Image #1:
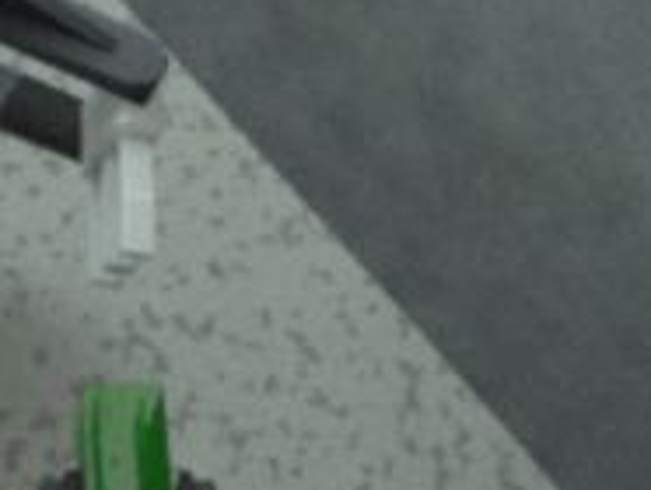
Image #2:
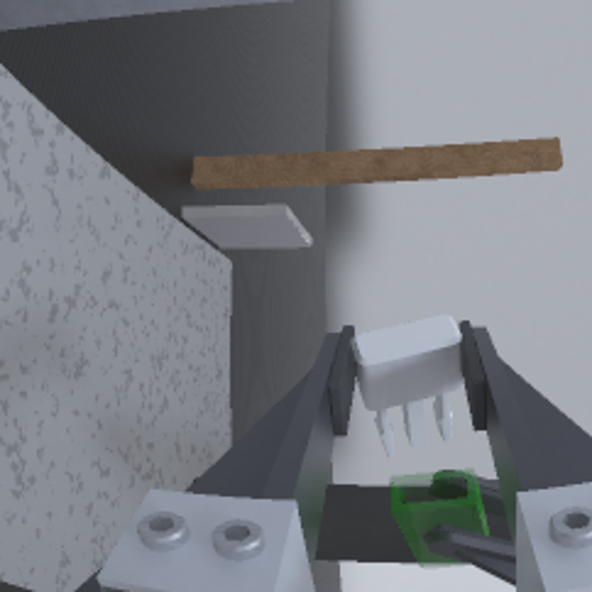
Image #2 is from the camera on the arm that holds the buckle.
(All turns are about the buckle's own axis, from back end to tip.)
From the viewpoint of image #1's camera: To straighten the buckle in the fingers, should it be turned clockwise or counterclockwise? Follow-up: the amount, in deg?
counterclockwise, 14.9°

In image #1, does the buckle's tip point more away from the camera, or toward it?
toward
